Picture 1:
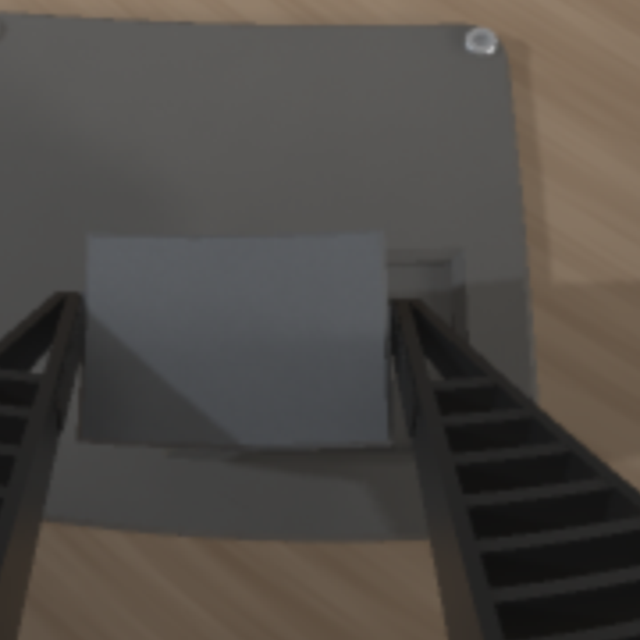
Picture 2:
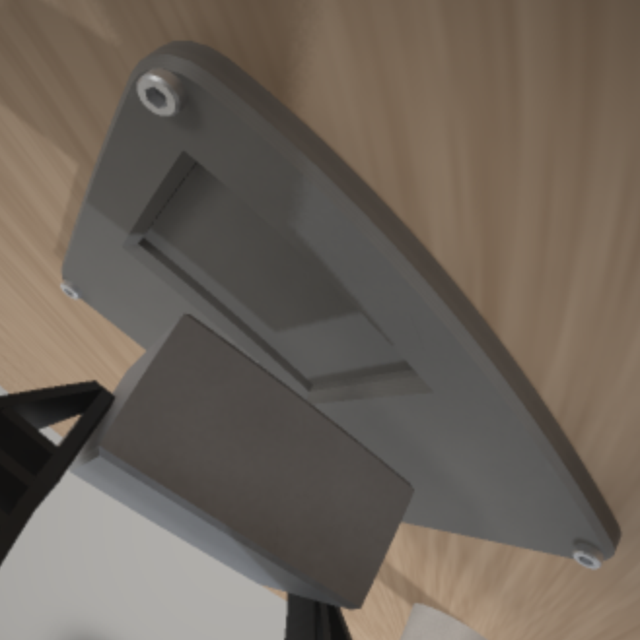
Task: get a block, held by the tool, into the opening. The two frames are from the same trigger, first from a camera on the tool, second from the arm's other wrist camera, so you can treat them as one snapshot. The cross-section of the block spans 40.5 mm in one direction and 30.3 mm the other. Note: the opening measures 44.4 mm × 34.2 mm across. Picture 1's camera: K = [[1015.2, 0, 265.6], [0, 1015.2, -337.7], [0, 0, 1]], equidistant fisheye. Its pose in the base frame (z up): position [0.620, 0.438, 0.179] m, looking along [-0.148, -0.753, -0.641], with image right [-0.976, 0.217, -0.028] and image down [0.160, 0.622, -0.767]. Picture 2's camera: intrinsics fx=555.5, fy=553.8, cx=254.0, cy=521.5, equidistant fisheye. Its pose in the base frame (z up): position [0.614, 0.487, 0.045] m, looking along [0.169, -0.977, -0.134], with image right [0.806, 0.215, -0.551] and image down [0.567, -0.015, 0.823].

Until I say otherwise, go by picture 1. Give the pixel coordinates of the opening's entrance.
[320, 354]

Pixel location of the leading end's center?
[250, 354]

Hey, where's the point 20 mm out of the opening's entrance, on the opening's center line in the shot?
[322, 330]

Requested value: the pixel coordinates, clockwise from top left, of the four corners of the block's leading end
[124, 264], [378, 259], [386, 440], [117, 440]

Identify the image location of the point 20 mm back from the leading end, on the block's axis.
[232, 340]

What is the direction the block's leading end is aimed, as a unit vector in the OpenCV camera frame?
[0.10, 0.70, 0.71]

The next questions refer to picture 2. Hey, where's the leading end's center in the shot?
[262, 419]

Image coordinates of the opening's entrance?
[260, 304]

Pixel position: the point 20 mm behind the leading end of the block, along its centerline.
[199, 533]

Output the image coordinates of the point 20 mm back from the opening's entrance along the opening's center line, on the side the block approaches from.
[187, 399]

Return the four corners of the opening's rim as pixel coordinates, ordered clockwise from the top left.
[189, 166], [417, 384], [304, 398], [131, 250]

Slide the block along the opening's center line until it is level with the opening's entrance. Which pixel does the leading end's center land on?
[316, 344]

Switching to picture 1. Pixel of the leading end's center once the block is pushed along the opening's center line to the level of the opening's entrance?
[254, 371]

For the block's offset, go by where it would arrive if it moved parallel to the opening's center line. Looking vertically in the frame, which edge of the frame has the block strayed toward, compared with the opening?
The bottom edge

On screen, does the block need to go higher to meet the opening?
Yes

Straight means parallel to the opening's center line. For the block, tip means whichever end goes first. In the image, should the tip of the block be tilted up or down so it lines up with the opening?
down

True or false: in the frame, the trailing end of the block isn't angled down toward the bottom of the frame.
False

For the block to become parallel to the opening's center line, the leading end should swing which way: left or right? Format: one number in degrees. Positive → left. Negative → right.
4

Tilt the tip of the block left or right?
Left

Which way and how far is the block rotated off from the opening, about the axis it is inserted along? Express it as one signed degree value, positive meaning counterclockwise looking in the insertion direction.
+2°

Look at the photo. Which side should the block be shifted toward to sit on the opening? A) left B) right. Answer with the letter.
B

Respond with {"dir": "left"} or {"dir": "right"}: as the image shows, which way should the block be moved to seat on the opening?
{"dir": "right"}

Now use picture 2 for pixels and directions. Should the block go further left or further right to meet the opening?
left

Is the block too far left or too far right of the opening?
right
